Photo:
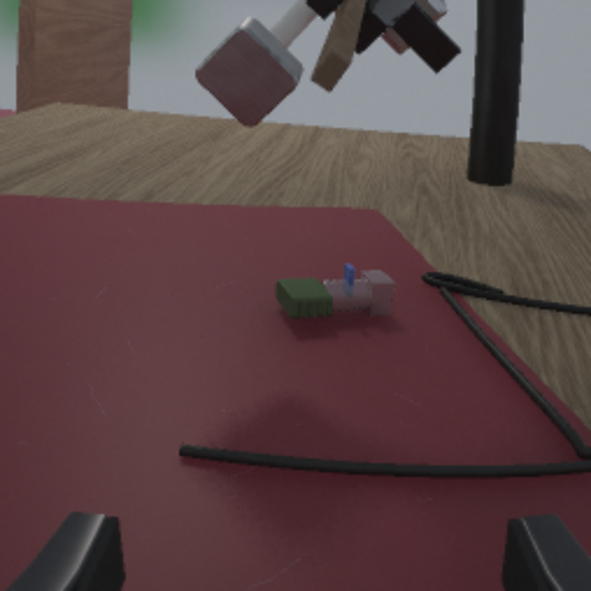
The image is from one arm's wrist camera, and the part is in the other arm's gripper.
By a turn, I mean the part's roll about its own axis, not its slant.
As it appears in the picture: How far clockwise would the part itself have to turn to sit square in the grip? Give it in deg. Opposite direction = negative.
11
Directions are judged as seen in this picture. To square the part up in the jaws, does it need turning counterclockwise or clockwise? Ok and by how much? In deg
Clockwise, 11 deg
